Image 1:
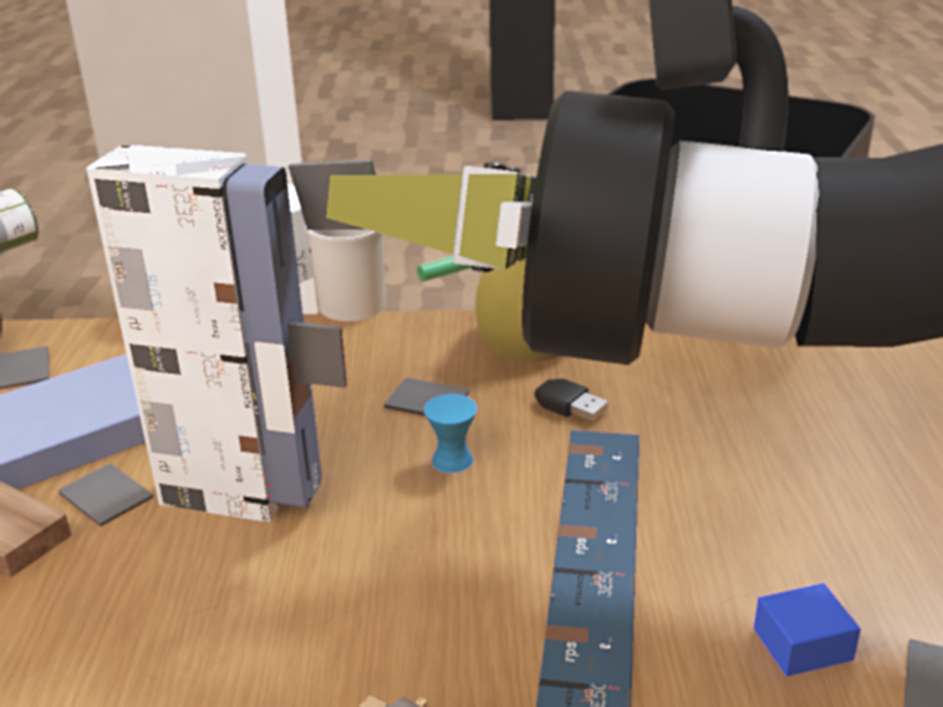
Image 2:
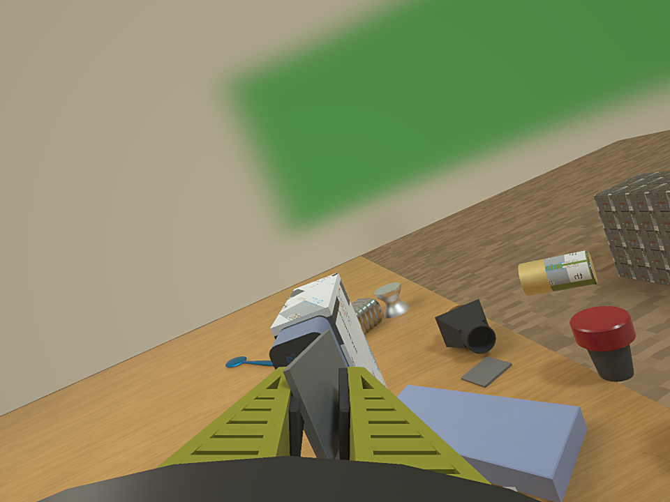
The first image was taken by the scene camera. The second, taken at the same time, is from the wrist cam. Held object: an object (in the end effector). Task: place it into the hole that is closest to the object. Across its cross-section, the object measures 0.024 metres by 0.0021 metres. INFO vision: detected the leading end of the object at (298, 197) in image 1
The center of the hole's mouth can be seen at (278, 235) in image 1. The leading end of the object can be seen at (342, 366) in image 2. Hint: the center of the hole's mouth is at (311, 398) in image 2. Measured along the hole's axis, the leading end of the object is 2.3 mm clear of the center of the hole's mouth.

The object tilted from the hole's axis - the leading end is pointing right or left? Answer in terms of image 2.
Right

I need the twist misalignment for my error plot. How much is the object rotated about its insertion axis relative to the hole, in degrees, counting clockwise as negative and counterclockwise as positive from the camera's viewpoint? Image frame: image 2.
3°

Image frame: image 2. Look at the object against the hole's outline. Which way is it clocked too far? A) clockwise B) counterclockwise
B

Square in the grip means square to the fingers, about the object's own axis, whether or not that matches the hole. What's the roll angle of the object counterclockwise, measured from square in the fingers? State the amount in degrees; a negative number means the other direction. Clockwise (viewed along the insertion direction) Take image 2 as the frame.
24

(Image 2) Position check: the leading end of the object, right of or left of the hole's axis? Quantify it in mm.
8 mm right

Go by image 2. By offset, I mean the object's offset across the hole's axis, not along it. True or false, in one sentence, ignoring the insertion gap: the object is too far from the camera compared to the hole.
False, it is not too far from the camera.

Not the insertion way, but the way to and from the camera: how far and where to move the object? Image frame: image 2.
14 mm farther from the camera

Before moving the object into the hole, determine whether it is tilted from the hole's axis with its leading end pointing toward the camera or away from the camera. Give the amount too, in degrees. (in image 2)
4° away

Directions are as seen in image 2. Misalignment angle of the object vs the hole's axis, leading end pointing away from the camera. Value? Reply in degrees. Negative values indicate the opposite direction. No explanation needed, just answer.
4
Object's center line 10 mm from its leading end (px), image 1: (323, 196)
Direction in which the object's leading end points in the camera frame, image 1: [-0.91, -0.03, 0.42]
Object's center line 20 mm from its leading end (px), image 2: (322, 395)
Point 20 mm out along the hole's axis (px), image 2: (301, 440)
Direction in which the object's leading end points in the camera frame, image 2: [0.28, -0.09, 0.96]
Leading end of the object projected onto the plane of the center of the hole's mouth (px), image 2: (342, 362)
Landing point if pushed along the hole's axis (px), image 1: (292, 196)
